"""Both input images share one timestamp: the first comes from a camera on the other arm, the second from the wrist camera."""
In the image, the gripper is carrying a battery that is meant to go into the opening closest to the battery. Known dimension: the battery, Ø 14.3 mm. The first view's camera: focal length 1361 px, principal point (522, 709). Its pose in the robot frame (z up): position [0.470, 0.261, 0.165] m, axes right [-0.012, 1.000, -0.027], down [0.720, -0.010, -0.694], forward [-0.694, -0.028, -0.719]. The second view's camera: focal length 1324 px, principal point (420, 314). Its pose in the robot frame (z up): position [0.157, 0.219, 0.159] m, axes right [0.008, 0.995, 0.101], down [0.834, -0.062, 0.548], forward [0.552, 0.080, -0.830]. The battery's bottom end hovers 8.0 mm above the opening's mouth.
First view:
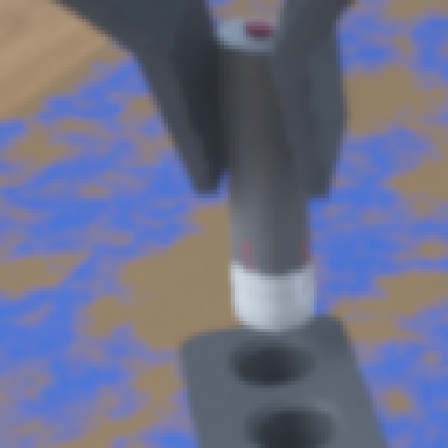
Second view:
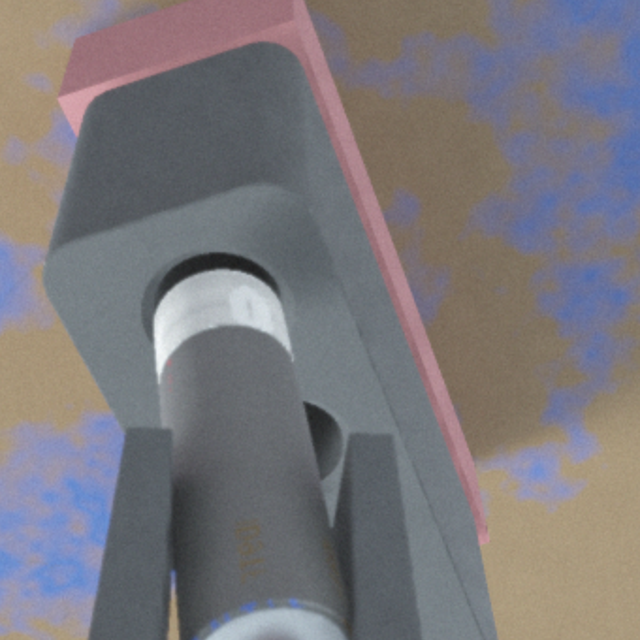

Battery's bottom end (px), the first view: (275, 310)
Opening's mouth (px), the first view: (275, 359)
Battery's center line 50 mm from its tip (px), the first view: (259, 33)
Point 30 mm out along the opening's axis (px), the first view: (248, 208)
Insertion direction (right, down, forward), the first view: [0.03, 0.69, 0.72]
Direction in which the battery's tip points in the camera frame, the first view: [-0.08, 0.68, 0.73]
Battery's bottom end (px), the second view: (219, 322)
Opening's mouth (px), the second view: (218, 313)
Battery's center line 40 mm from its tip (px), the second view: (258, 578)
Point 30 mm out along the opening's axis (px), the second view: (211, 479)
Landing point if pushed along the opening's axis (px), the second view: (221, 284)
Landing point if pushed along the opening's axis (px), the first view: (281, 348)

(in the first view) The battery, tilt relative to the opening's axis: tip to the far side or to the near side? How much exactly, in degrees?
Far side, 2 deg

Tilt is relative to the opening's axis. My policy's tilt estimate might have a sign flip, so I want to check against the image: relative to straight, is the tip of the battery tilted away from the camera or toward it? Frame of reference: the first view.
The tip is tilted away from the camera.

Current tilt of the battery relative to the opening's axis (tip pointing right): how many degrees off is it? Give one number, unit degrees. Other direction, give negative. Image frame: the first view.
-6

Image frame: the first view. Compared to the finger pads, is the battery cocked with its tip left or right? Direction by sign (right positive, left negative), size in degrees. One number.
-6

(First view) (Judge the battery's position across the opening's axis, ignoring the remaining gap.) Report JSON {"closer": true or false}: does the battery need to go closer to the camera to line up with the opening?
{"closer": true}

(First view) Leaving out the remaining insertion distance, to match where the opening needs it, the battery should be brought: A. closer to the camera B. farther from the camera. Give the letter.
A

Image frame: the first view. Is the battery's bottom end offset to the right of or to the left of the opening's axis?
Right

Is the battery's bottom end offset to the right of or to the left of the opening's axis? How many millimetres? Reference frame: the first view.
Right, 1.5 mm
